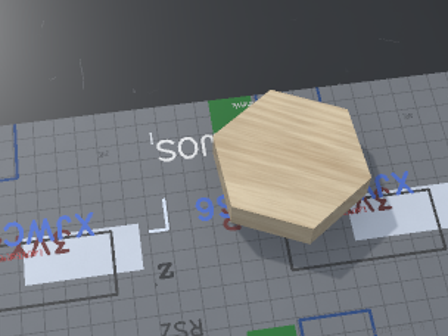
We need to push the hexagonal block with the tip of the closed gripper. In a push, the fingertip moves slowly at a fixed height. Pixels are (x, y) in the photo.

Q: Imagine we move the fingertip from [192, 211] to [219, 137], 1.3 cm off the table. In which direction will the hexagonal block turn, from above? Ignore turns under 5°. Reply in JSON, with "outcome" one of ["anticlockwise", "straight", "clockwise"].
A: {"outcome": "clockwise"}
